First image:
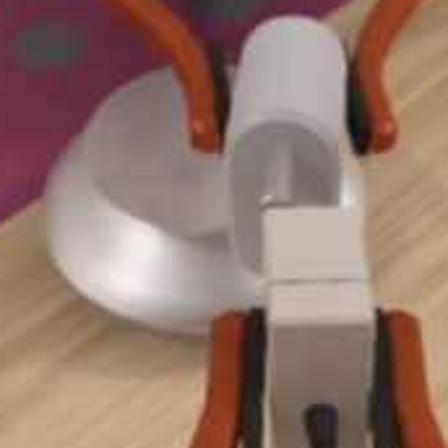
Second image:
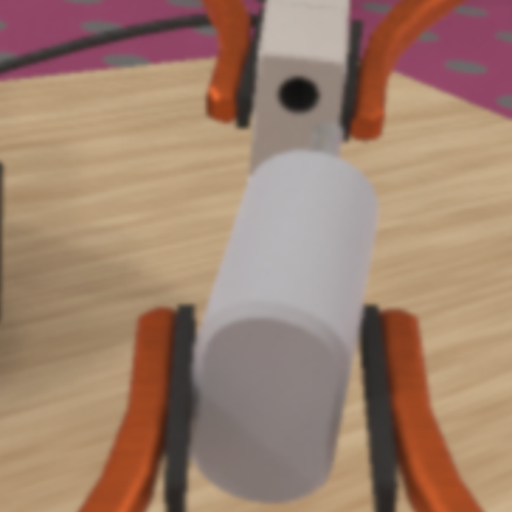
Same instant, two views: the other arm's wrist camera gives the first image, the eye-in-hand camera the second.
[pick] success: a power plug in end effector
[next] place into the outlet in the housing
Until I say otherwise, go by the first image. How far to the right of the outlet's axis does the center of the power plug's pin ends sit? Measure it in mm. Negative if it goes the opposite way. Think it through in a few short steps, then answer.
Leading end at [275, 262], outlet at [310, 297]
Gap along the axis ≈ 9.0 mm
Pushed straight in, it lands at [277, 300]
Its miss has a component of 32.5 px to the left
Scale that way ≈ 6.99 px/mm
Offset = 32.5 / 6.99 = 4.6 mm
Answer: -4.6
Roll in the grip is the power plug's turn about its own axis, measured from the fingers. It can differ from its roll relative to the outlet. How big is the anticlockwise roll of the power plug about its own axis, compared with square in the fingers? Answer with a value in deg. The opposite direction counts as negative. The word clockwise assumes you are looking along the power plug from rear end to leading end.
-5
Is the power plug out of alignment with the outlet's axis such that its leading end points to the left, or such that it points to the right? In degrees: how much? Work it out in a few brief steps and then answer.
Leading end at [275, 262]
30 mm back along its center line: [288, 155]
If it were straight, that would be at [269, 154]
The difference has a component of 18.4 px to the right
At about 5.95 px/mm, that's 18.4 / 5.95 = 3.1 mm
Its rear end leans asin(3.1 / 30) = 6° that way, so its leading end points to the left
Answer: left, 6°
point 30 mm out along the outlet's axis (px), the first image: [300, 181]
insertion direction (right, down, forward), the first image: [0.05, 0.64, -0.77]
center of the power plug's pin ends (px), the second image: [320, 186]
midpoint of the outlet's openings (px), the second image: [292, 149]
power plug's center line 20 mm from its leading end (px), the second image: [300, 267]
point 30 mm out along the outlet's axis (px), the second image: [281, 268]
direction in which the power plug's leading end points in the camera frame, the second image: [0.17, -0.61, 0.77]
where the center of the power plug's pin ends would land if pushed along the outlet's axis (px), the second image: [322, 153]
